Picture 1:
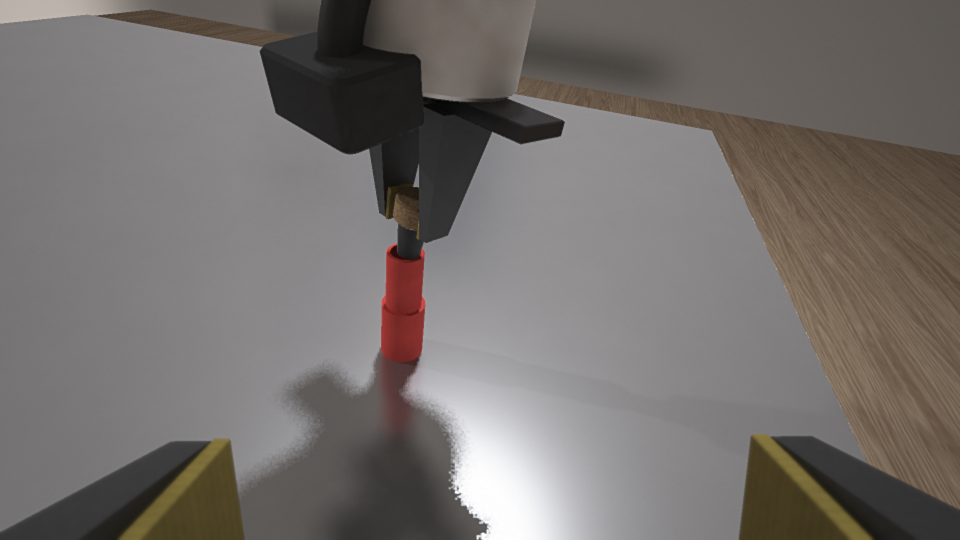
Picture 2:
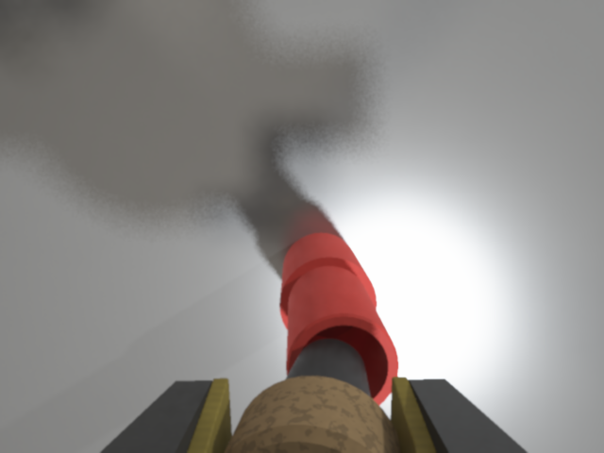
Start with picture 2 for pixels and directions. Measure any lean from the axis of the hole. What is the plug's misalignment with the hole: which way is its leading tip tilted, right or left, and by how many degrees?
Right, 9 degrees

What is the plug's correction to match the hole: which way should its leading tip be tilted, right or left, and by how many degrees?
Left, 9 degrees

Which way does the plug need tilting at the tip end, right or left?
Left

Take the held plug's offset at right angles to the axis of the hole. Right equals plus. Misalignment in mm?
-2.1 mm

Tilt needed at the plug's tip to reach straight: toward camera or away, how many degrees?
Toward, 2°

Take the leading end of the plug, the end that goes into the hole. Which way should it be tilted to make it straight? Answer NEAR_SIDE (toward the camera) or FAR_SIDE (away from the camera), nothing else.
NEAR_SIDE
